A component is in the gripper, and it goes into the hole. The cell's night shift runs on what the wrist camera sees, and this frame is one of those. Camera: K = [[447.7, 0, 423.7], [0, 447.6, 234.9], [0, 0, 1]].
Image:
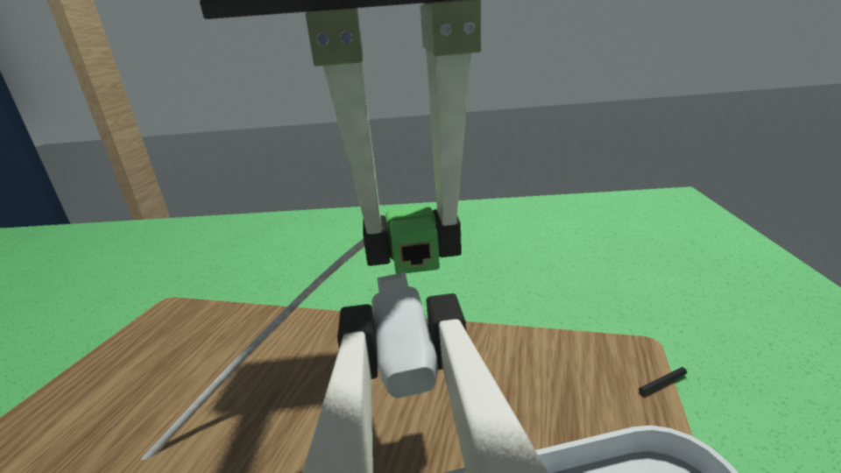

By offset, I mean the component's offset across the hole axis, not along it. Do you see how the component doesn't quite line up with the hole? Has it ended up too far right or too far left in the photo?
It's ended up too far left.

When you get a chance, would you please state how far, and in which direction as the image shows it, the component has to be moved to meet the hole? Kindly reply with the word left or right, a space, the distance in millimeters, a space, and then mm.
right 11.6 mm

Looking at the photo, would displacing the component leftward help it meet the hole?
No

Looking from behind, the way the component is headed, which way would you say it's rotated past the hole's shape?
Counterclockwise.

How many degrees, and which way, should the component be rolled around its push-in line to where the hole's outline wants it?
4° clockwise.

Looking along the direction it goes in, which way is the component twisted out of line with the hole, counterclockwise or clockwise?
It's twisted 4° counterclockwise out of line.

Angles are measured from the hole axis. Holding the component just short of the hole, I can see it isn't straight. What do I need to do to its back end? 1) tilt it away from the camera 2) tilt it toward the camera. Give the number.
2

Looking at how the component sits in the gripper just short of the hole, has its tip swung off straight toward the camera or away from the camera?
Its tip has swung 5° toward the camera.

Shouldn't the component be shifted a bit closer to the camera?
Yes

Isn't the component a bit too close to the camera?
No

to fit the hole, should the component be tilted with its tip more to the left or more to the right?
right

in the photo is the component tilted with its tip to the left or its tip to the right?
left
